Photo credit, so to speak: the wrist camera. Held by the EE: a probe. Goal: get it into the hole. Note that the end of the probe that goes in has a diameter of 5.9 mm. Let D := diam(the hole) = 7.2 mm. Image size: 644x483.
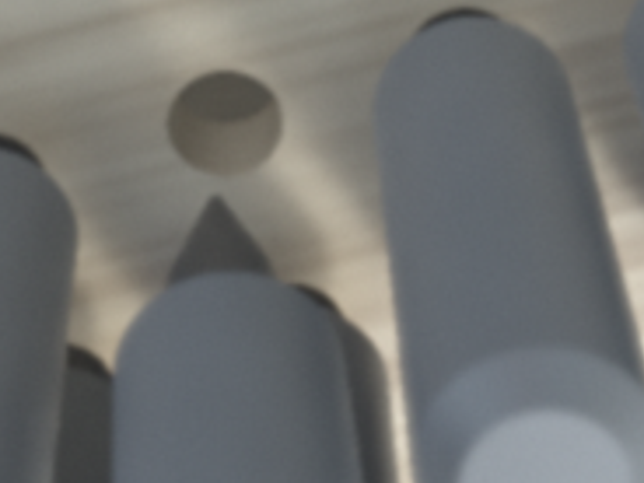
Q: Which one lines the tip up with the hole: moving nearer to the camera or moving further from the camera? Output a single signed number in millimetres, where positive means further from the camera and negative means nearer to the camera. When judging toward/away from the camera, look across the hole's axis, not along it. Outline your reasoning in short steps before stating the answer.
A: Tip at (215, 201), hole at (225, 123)
Gap along the axis ≈ 10.9 mm
Pushed straight in, it lands at (217, 116)
Its miss has a component of 6.8 px nearer to the camera
Scale that way ≈ 14.91 px/mm
Offset = 6.8 / 14.91 = 0.5 mm
Answer: 0.5
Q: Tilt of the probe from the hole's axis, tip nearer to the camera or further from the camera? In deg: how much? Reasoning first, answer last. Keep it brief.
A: If it were straight, the probe would be seen about 28° from end-on
It's seen about 30° from end-on
Its tail end leans 30 - 28 = 2° further from the camera, so its tip points nearer to the camera
Answer: Nearer, 2°
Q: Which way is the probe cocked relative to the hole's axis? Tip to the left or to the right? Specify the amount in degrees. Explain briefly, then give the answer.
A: Tip at (215, 201)
20 mm back along its center line: (230, 404)
If it were straight, that would be at (212, 391)
The difference has a component of 18.7 px to the right
At about 20.03 px/mm, that's 18.7 / 20.03 = 0.9 mm
Its tail end leans asin(0.9 / 20) = 3° that way, so its tip points to the left
Answer: Left, 3°
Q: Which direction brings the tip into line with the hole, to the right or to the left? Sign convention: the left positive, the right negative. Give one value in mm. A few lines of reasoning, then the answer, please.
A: Tip at (215, 201), hole at (225, 123)
Gap along the axis ≈ 10.9 mm
Pushed straight in, it lands at (217, 116)
Its miss has a component of 8.3 px to the left
Scale that way ≈ 16.38 px/mm
Offset = 8.3 / 16.38 = 0.5 mm
Answer: -0.5
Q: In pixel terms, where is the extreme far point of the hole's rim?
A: (224, 176)
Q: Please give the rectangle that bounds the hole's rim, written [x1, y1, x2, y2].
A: [167, 70, 283, 176]
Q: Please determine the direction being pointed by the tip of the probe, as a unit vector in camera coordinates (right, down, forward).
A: [-0.08, -0.32, 0.94]
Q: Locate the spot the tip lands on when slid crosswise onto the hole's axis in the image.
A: (224, 208)
